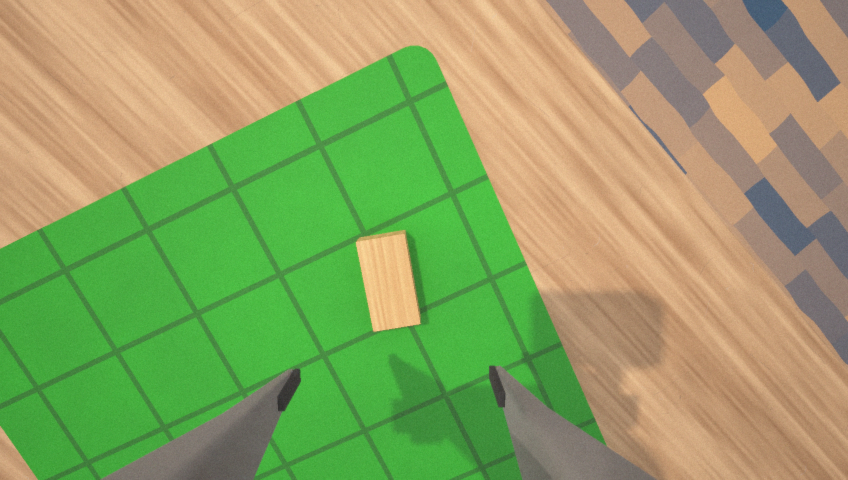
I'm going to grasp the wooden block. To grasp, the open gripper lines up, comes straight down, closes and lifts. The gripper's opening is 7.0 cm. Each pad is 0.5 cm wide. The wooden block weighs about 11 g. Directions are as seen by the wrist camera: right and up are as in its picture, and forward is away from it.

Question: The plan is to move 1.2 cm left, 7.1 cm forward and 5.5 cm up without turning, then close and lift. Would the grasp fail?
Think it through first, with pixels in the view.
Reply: Open fingertips: (316, 230) and (446, 228)
Their height above the table: 0.7 cm
Way in: clear.
The fingers overlap it by 0.8 cm from their tips.
They meet a corner or a slope.
That's too steep for friction to hold.
Answer: Yes
